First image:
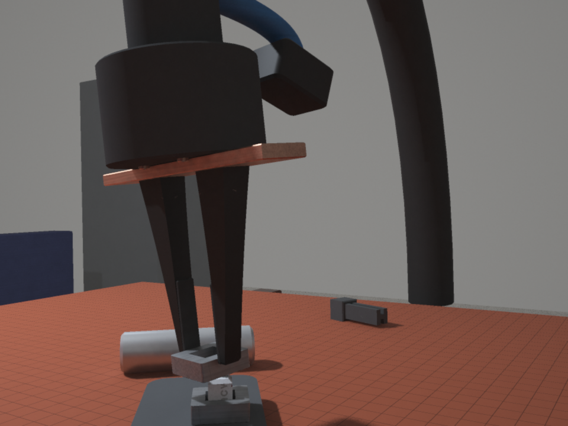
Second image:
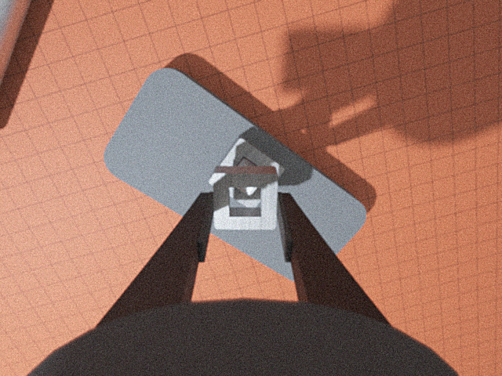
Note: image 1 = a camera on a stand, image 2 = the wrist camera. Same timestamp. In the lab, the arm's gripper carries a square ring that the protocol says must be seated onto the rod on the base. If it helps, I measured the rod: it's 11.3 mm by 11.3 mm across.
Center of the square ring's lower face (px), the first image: [211, 370]
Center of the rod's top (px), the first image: [220, 376]
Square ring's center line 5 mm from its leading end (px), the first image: [210, 359]
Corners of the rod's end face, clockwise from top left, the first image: [211, 374], [228, 373], [228, 378], [211, 379]
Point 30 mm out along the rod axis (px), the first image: [218, 313]
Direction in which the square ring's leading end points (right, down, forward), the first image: [0.10, 0.99, 0.03]
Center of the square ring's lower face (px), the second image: [245, 193]
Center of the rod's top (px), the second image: [247, 181]
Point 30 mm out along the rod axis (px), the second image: [251, 210]
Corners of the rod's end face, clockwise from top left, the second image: [245, 170], [259, 179], [249, 192], [235, 183]
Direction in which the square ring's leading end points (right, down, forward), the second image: [-0.02, -0.42, 0.91]
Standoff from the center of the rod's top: 4 mm
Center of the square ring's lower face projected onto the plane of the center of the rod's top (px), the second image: [245, 190]
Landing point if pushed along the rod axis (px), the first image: [211, 377]

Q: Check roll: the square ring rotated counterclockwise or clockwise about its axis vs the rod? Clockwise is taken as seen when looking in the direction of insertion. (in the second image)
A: Counterclockwise

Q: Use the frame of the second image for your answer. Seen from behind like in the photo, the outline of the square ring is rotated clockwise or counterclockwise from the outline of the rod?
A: counterclockwise

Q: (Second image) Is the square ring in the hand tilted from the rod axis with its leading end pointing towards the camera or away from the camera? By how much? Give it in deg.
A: Towards, 4°

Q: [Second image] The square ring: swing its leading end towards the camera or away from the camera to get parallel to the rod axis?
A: Away

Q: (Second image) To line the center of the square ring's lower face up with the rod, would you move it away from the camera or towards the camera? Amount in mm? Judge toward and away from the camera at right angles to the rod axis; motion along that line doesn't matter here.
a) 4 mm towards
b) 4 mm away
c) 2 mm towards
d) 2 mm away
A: a

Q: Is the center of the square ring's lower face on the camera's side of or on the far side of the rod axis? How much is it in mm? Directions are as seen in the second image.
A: Far side, 4 mm

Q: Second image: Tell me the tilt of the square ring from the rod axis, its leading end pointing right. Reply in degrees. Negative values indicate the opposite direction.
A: 3
